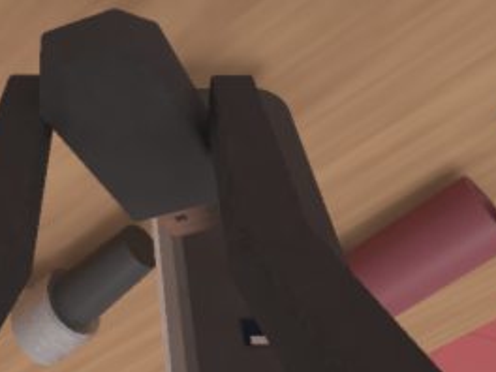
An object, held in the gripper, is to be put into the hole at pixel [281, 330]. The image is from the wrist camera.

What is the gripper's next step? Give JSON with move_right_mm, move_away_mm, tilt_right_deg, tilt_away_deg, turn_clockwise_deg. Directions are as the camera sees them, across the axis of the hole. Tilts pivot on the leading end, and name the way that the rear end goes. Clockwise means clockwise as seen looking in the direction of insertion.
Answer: {"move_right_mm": 13.8, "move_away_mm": -10.3, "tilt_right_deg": 19, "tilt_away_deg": 21, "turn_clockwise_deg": -2}
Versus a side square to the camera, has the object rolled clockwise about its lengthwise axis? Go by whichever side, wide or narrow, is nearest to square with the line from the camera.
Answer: yes
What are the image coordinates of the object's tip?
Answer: (206, 217)
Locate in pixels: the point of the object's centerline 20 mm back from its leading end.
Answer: (162, 155)
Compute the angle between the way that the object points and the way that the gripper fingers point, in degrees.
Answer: 75
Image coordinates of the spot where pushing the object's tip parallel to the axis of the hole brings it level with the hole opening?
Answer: (203, 262)
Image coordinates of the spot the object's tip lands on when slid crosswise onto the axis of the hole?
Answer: (289, 283)
